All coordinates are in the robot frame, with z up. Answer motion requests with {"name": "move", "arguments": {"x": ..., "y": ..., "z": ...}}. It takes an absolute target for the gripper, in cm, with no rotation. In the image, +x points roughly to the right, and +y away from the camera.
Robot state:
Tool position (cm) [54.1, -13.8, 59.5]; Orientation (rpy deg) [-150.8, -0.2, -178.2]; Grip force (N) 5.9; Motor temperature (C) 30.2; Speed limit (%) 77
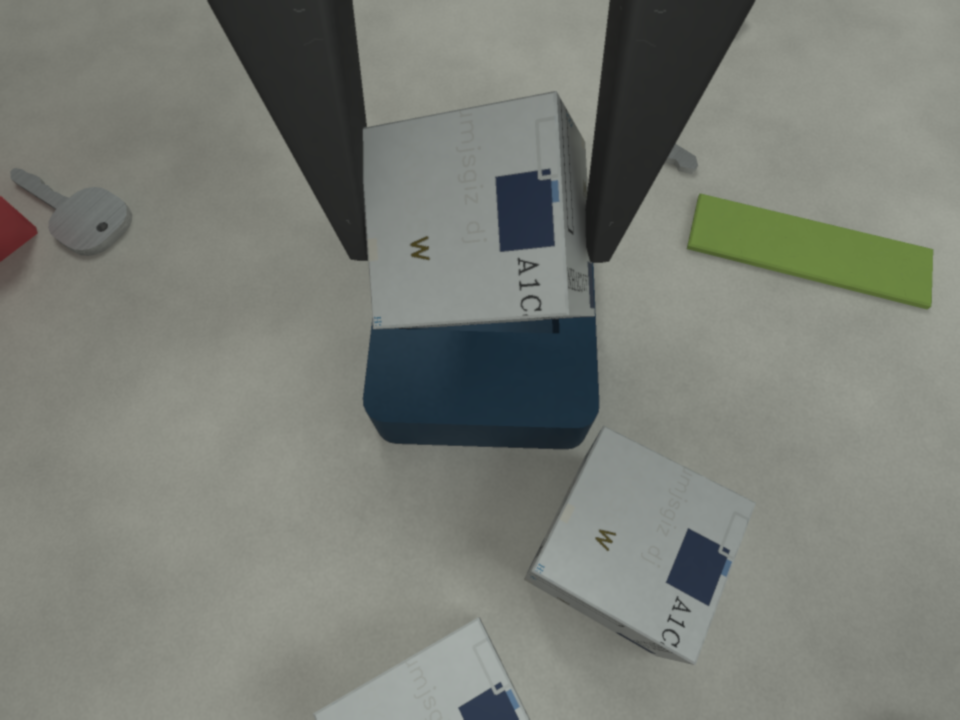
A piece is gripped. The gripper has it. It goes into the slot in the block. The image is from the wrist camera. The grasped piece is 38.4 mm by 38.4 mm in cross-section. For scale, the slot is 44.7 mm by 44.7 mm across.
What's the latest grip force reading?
5.9 N
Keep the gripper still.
{"name": "move", "arguments": {"x": 54.1, "y": -13.8, "z": 59.5}}
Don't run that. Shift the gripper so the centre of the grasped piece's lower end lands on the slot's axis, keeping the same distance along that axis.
{"name": "move", "arguments": {"x": 53.4, "y": -12.3, "z": 59.5}}
